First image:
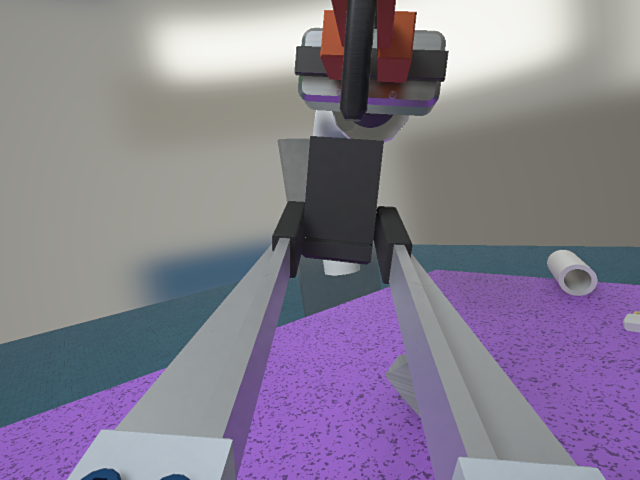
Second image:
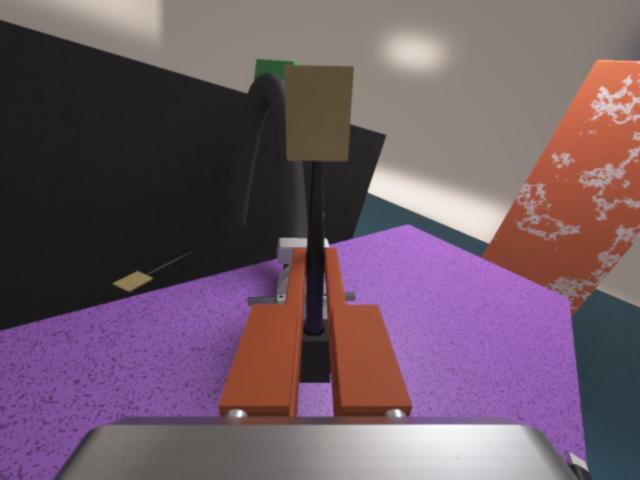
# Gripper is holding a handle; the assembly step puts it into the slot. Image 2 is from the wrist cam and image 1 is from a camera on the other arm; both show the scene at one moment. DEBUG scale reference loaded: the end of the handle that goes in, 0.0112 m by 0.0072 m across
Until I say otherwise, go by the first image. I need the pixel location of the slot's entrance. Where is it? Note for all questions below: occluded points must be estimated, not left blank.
[349, 142]
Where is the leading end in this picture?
[352, 120]
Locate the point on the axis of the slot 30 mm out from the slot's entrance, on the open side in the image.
[356, 57]
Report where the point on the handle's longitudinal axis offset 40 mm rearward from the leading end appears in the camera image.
[360, 13]
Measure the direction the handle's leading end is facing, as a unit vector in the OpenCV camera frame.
[-0.07, 0.99, 0.15]
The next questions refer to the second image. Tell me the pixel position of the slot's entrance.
[313, 329]
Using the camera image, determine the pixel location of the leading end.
[314, 331]
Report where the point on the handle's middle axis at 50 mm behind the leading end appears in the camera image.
[315, 267]
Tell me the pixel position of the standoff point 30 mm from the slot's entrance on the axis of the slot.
[313, 295]
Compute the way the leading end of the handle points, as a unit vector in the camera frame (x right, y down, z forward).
[-0.02, 0.92, 0.40]
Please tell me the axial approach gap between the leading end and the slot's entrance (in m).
0.0102 m
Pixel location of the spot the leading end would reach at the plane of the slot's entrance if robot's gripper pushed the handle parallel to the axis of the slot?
[314, 342]
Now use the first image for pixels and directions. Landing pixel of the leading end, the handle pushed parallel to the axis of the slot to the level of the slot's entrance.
[350, 145]
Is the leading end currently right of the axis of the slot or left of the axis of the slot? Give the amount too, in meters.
Right, 0.0005 m
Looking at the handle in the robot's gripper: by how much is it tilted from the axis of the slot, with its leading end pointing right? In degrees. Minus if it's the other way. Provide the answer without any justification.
1
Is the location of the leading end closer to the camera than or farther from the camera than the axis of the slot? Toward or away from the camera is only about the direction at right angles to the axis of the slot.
Farther
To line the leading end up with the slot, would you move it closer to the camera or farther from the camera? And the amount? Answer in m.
Closer, 0.0122 m
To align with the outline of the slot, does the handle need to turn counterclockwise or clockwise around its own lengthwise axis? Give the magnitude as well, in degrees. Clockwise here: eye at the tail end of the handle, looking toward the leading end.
Clockwise, 1 degree
